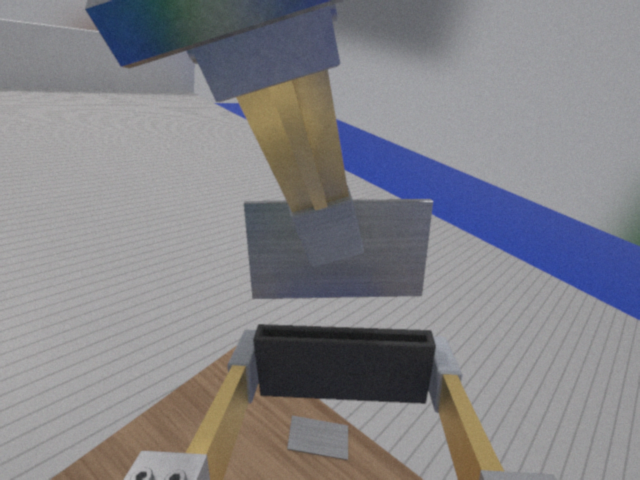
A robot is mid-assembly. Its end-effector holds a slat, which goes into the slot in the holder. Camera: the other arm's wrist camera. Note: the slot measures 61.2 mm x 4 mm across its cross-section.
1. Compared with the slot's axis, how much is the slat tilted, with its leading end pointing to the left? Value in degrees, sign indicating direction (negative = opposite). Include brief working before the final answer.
Leading end at [337, 296]
10 mm back along its center line: [337, 271]
If it were straight, that would be at [337, 272]
The difference has a component of 0.0 px to the right
At about 2.91 px/mm, that's 0.0 / 2.91 = 0.0 mm
Its rear end leans asin(0.0 / 10) = 0° that way
Final answer: 0
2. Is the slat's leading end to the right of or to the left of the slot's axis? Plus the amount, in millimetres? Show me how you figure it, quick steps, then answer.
Leading end at [337, 296], slot at [343, 334]
Gap along the axis ≈ 16.1 mm
Pushed straight in, it lands at [337, 330]
Its miss has a component of 6.4 px to the left
Scale that way ≈ 2.69 px/mm
Offset = 6.4 / 2.69 = 2.4 mm
Final answer: Left, 2.4 mm
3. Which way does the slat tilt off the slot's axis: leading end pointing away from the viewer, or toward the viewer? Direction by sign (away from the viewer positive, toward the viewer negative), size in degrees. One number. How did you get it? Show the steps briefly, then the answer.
If it were straight, the slat would be seen about 53° from end-on
It's seen about 58° from end-on
Its rear end leans 58 - 53 = 5° away from the viewer, so its leading end points toward the viewer
Final answer: -5
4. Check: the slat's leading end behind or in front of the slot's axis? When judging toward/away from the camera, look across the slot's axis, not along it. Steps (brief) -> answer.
Leading end at [337, 296], slot at [343, 334]
Gap along the axis ≈ 16.1 mm
Pushed straight in, it lands at [337, 330]
Its miss has a component of 3.3 px away from the viewer
Scale that way ≈ 1.85 px/mm
Offset = 3.3 / 1.85 = 1.8 mm
Final answer: Behind
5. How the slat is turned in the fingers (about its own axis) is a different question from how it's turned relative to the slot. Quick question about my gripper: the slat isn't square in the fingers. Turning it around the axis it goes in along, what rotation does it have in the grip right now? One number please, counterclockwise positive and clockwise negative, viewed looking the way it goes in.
-8°
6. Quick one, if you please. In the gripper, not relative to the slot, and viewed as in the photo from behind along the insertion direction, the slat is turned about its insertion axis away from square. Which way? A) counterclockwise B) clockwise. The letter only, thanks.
B
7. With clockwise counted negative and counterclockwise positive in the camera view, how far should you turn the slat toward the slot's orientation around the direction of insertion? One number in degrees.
-5°
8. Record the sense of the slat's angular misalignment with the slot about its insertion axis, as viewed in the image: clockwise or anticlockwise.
anticlockwise
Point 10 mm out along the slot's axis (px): [343, 313]
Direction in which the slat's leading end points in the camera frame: [0.00, 0.92, 0.40]
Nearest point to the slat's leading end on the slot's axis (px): [344, 299]
